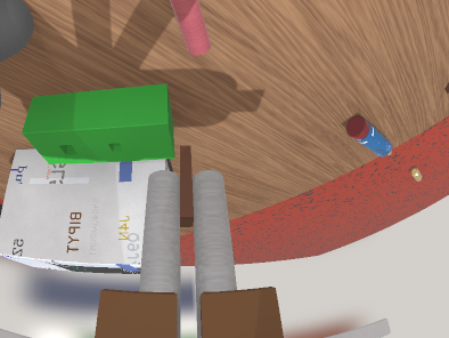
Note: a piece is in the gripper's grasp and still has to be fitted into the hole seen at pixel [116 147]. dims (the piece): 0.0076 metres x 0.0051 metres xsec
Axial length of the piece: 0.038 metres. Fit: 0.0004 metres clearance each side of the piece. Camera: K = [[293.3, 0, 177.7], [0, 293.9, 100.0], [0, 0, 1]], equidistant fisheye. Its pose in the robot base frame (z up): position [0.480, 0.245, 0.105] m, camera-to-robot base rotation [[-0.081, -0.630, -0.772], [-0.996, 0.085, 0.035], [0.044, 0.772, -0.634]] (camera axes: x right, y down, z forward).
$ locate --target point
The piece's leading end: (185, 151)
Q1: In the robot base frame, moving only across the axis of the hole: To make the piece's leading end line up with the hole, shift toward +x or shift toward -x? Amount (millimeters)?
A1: -x, 5.0 mm

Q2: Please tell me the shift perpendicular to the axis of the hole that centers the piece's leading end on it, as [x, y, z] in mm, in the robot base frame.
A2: [-5.0, 35.3, 0.0]

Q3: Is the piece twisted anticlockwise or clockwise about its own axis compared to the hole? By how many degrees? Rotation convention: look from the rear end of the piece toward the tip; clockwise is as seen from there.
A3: Can't tell exactly from this view: somewhere between 18° clockwise and 16° anticlockwise. I'd look again from closer, or from another side.

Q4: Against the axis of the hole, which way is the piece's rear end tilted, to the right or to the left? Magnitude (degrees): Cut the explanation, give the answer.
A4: left, 4°

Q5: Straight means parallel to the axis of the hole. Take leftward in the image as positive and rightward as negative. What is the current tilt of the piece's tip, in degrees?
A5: -4°

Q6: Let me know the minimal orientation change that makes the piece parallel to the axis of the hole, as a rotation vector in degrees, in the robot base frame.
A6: [1, -15, 0]

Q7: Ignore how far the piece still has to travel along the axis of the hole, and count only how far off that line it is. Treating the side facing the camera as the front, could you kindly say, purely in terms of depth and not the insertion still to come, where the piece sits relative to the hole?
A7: In front of it

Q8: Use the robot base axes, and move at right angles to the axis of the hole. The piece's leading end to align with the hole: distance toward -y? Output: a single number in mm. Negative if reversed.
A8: -35.3

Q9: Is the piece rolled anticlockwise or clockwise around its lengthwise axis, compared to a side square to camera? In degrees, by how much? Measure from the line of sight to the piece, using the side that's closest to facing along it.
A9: Hard to tell from this view: somewhere between 10° clockwise and 23° anticlockwise. I'd look again from closer, or from another side.

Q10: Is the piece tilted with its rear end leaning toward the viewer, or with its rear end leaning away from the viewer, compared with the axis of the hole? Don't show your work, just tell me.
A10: toward

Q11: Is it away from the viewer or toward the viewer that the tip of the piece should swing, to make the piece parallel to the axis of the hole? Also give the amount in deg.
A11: toward, 15°
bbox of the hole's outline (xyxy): [108, 143, 123, 152]
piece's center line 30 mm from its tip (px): (186, 204)
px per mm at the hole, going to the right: 1.9
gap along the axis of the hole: 7.8 mm
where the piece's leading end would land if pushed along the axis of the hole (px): (184, 137)
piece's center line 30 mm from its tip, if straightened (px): (189, 212)
